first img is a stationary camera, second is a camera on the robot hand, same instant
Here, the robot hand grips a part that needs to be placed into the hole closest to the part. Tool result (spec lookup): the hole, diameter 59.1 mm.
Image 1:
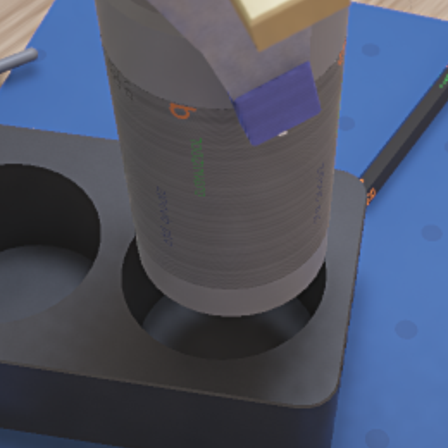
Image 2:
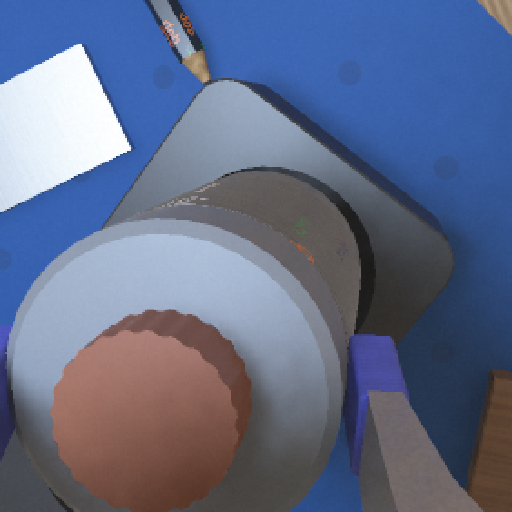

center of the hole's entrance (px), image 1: [224, 271]
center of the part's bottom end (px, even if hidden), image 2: [260, 270]
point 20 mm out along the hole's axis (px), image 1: [221, 228]
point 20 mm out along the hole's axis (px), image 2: [256, 289]
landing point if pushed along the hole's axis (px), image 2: [267, 262]
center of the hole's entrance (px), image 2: [267, 273]
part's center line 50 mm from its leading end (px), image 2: [224, 318]

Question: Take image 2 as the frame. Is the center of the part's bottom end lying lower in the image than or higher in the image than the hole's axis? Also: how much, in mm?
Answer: higher, 3 mm

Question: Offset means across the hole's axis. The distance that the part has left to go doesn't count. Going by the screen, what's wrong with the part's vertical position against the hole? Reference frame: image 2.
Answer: It's high
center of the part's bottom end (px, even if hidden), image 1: [232, 241]
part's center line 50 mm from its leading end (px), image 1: [227, 111]
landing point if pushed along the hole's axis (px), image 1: [233, 267]
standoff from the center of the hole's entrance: 12 mm

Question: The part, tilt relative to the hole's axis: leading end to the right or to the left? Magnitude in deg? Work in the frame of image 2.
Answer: 0.0 deg
